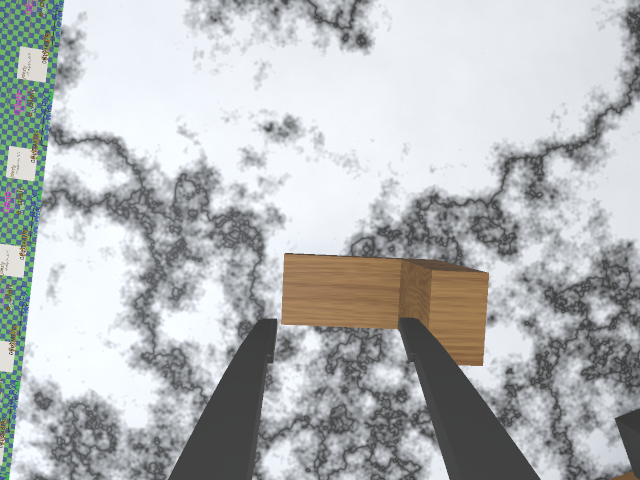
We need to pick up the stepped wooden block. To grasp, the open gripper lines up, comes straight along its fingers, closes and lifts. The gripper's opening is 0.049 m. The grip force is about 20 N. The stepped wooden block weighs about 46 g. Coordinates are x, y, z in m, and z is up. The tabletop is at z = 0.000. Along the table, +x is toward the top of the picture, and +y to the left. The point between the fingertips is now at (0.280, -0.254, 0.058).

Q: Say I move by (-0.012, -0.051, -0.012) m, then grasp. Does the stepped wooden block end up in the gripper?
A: Yes

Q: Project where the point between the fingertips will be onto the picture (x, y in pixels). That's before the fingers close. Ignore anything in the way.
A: (450, 338)
